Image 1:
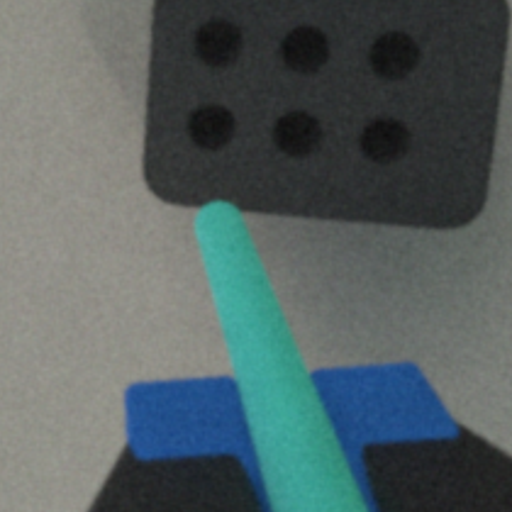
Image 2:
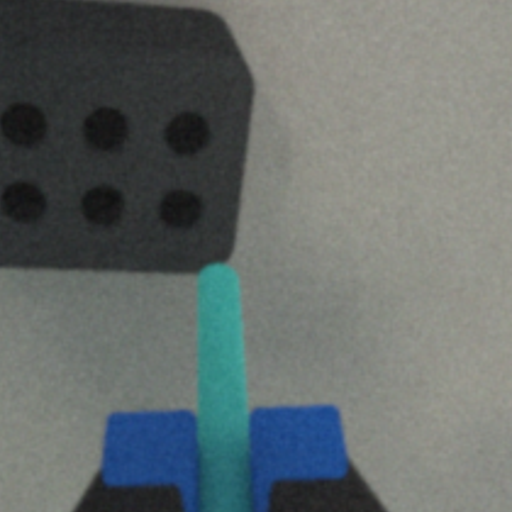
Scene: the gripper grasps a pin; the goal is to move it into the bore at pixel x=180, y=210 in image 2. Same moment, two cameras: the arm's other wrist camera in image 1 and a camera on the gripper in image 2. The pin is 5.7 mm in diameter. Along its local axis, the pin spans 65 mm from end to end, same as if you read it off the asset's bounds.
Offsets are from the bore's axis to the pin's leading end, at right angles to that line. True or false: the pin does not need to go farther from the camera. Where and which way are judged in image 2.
False
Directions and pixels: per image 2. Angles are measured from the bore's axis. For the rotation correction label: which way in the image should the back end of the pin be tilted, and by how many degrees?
Right, 6°
